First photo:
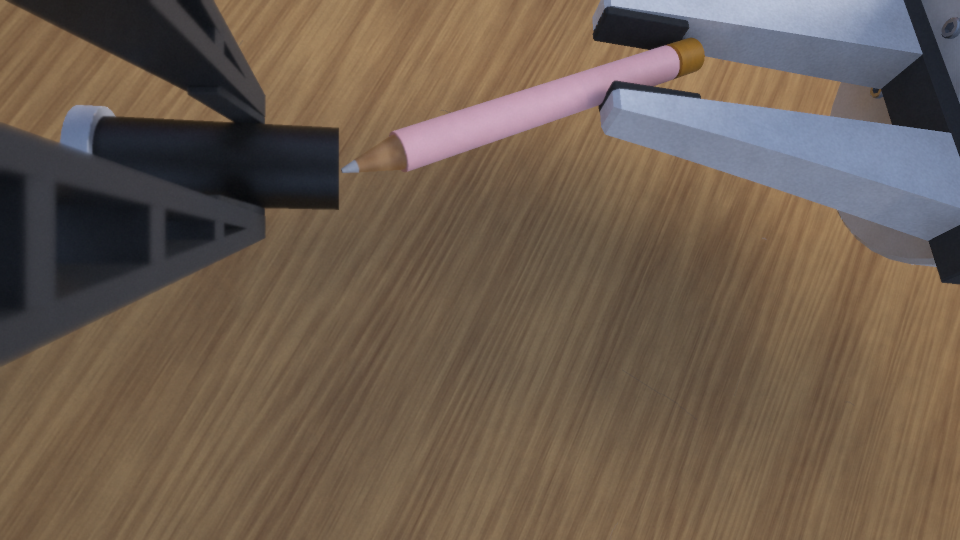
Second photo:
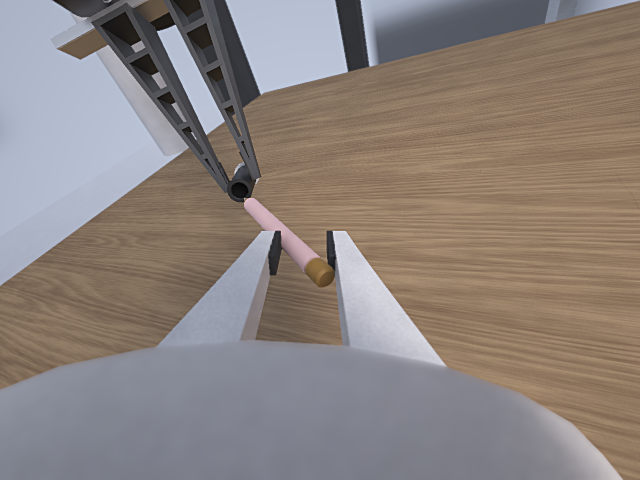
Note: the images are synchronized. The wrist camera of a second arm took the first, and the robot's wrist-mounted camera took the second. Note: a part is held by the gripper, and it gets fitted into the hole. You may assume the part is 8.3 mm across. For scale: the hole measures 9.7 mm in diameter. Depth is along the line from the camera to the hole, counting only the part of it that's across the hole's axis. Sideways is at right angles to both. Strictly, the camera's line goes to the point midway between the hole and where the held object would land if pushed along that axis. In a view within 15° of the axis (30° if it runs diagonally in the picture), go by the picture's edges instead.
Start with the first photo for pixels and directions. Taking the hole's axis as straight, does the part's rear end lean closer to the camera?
no
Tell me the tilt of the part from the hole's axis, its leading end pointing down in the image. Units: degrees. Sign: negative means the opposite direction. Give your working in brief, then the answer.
Leading end at [341, 170]
50 mm back along its center line: [553, 100]
If it were straight, that would be at [588, 179]
The difference has a component of 80.6 px up in the image
At about 4.78 px/mm, that's 80.6 / 4.78 = 16.9 mm
Its rear end leans asin(16.9 / 50) = 20° that way, so its leading end points down in the image
Final answer: 20
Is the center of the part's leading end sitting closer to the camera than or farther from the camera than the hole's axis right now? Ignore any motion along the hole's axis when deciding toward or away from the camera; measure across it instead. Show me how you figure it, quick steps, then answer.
The first photo: leading end at [341, 170], hole at [338, 169]
The second photo: leading end at [244, 198], hole at [239, 190]
Let g be the gap along the axis, d the offset away from the first photo's camera, and s the offset downward in the first photo
s ≈ 0.3 mm
In the first photo it looks 0.5 mm out along the axis: 1.0 g = 0.5
In the second photo it looks 4.5 mm across the axis (right is positive): 0.88 d - 0.47 s = 4.5
Solving: g = 0.5 mm, d = 5.3 mm
Final answer: farther
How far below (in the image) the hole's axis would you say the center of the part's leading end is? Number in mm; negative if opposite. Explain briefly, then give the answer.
Leading end at [341, 170], hole at [338, 169]
Gap along the axis ≈ 0.5 mm
Pushed straight in, it lands at [338, 170]
Its miss has a component of 1.7 px down in the image
Scale that way ≈ 5.47 px/mm
Offset = 1.7 / 5.47 = 0.3 mm
Final answer: 0.3
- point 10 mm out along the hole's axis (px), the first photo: [394, 171]
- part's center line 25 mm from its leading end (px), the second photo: [258, 212]
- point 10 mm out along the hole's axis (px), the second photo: [237, 196]
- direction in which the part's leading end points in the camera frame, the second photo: [-0.50, -0.41, 0.76]
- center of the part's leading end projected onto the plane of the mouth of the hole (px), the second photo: [244, 198]
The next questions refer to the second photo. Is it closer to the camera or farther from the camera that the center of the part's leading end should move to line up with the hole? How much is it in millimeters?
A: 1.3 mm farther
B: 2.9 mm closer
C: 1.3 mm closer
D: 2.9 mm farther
B
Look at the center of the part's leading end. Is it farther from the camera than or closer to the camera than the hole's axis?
farther
